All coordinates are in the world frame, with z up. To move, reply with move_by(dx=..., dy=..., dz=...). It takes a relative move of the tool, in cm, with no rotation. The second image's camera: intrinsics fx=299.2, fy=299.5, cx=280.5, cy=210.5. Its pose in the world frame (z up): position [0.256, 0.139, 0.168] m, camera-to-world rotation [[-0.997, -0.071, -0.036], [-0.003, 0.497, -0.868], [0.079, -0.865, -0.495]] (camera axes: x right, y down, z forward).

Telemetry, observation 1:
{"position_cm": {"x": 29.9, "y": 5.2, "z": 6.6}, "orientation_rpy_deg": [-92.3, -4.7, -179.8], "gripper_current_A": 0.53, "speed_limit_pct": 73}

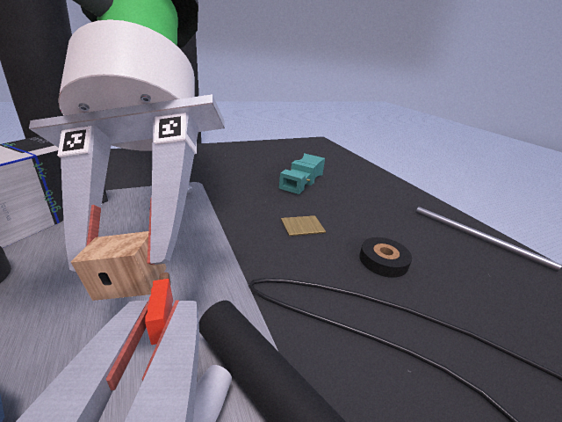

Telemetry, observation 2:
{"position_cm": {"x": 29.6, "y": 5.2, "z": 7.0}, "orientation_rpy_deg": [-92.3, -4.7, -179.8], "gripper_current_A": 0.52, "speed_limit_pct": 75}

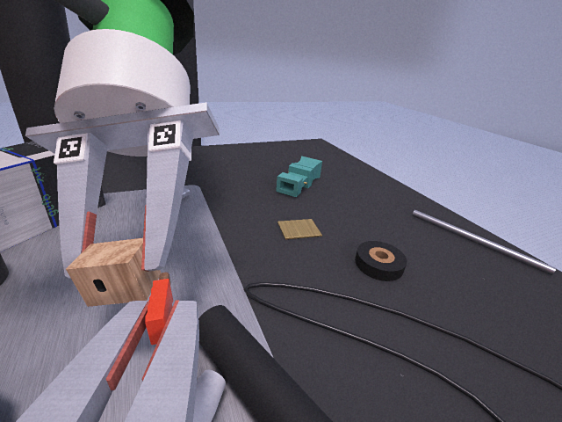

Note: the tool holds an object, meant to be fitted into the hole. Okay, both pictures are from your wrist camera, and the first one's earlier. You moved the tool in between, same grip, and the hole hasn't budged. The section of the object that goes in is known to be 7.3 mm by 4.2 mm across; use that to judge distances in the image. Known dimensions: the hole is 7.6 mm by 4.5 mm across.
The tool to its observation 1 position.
move_by(dx=0.3, dy=0.0, dz=-0.4)
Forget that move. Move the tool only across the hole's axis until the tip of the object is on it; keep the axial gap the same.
move_by(dx=3.1, dy=0.0, dz=-0.7)
